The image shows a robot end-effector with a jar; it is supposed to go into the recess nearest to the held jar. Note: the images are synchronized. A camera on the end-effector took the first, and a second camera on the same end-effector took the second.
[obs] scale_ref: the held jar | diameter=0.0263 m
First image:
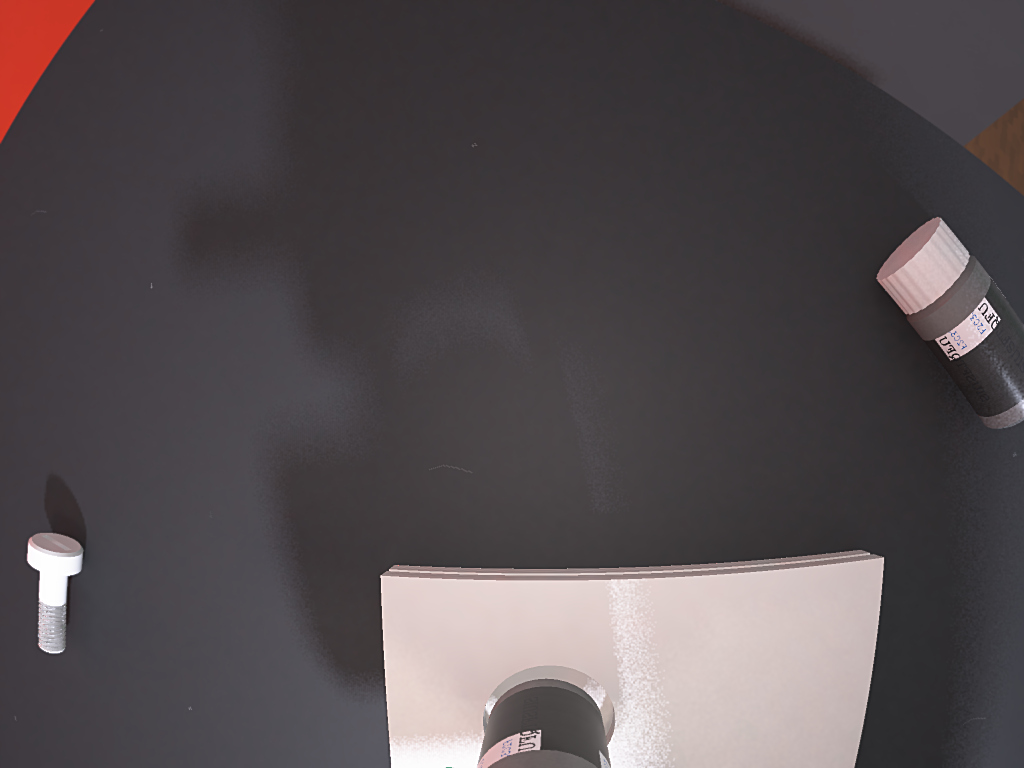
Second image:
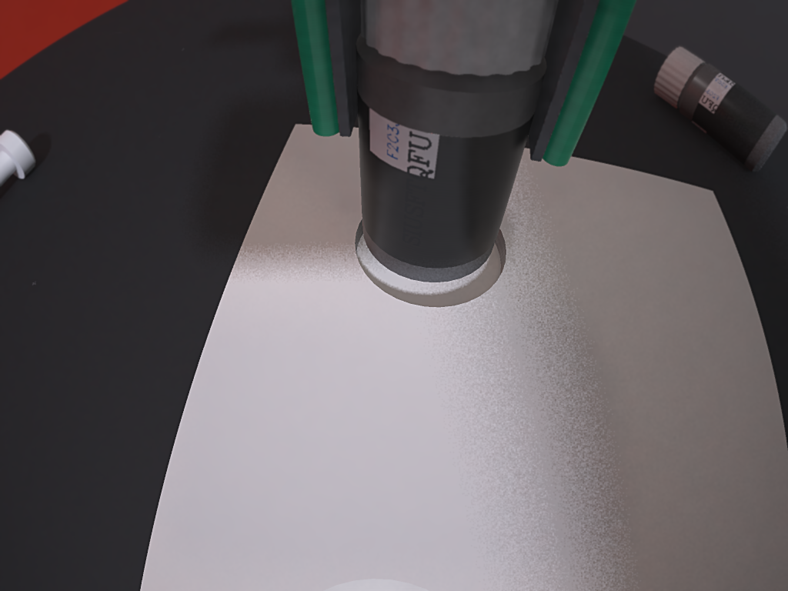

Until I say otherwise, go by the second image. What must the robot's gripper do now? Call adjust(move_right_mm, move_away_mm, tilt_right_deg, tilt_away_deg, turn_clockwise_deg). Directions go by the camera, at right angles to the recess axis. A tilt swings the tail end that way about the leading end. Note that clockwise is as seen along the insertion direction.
adjust(0.8, -0.5, 0, 0, 0)
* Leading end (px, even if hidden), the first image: [545, 724]
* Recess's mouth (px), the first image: [549, 723]
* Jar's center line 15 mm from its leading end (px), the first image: [544, 756]
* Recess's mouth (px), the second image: [431, 241]
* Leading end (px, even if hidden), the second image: [428, 234]
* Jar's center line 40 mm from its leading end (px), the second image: [451, 50]
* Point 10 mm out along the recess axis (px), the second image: [436, 207]
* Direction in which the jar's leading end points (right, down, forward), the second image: [-0.02, 0.53, 0.85]
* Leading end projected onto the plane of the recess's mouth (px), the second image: [427, 239]
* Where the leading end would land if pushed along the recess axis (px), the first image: [545, 721]
